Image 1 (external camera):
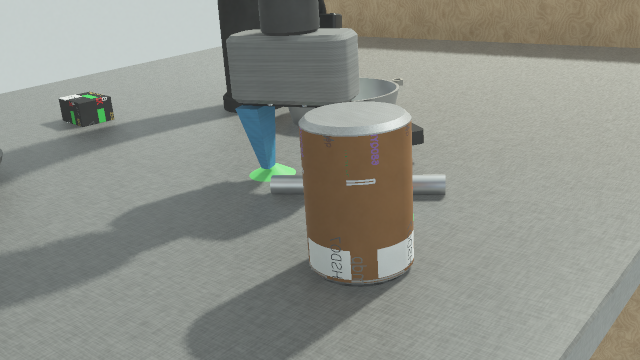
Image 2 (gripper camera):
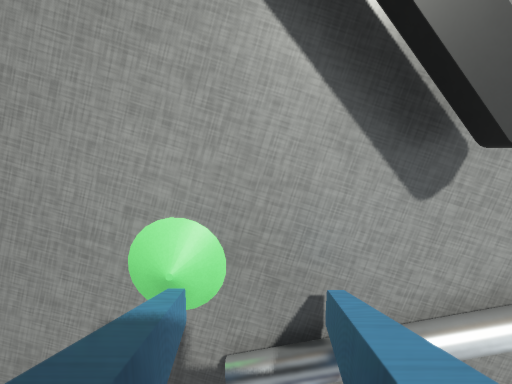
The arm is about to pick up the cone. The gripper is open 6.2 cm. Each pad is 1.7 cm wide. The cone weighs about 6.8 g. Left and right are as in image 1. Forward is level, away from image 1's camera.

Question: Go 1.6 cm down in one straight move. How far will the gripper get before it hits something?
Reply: About 0.3 cm
